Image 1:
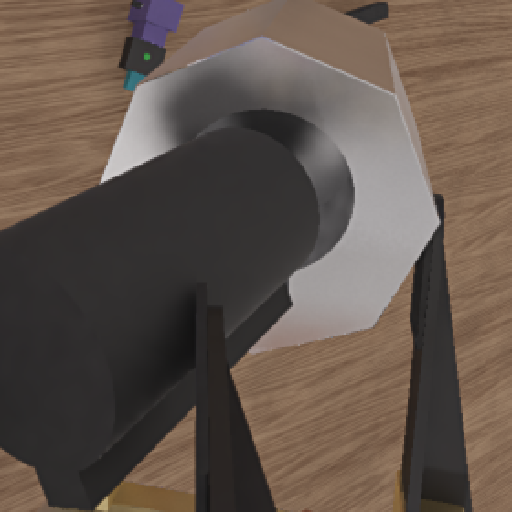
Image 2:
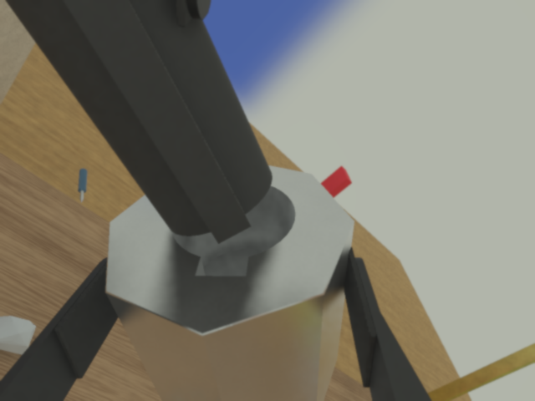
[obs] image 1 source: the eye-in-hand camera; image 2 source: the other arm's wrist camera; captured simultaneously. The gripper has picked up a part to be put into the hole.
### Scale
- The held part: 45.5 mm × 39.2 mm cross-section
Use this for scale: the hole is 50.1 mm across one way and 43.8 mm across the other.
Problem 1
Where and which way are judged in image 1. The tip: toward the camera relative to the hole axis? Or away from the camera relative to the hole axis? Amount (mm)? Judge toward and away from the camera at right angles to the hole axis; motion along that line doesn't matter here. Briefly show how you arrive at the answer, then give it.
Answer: Image 1: tip at (241, 207), hole at (262, 194)
Image 2: tip at (219, 195), hole at (233, 214)
Let g be the gap along the axis, d the offset away from image 1's camera, and s the offset to the right in image 1
s ≈ -3.8 mm
In image 1 it looks 4.3 mm out along the axis: 0.38 g + 0.92 d + 0.03 s = 4.3
In image 2 it looks 7.1 mm out along the axis: 0.79 g - 0.54 d - 0.3 s = 7.1
Solving: g = 8.4 mm, d = 1.3 mm
=> Away, 1.3 mm

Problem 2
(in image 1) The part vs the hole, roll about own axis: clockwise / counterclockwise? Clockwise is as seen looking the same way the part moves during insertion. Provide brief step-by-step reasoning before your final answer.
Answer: Across its tip, its midline runs from (211, 116) to (270, 294)
Matched to the hole, that would run from (244, 114) to (239, 291)
So it's rolled about 22° counterclockwise
=> Counterclockwise

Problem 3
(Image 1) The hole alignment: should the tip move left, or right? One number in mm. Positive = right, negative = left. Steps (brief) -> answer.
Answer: Tip at (241, 207), hole at (262, 194)
Gap along the axis ≈ 8.4 mm
Pushed straight in, it lands at (246, 194)
Its miss has a component of 15.6 px left
Scale that way ≈ 4.07 px/mm
Offset = 15.6 / 4.07 = 3.8 mm
=> 3.8

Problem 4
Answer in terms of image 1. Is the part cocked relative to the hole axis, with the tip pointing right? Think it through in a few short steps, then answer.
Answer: Tip at (241, 207)
50 mm back along its center line: (117, 291)
If it were straight, that would be at (200, 313)
The difference has a component of 86.6 px left
At about 5.5 px/mm, that's 86.6 / 5.5 = 15.7 mm
Its back end leans asin(15.7 / 50) = 18° that way, so its tip points right
=> Yes
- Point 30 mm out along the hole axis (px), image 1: (245, 246)
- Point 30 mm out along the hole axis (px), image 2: (222, 137)
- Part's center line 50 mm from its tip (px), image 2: (134, 49)
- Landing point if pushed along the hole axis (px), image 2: (222, 214)
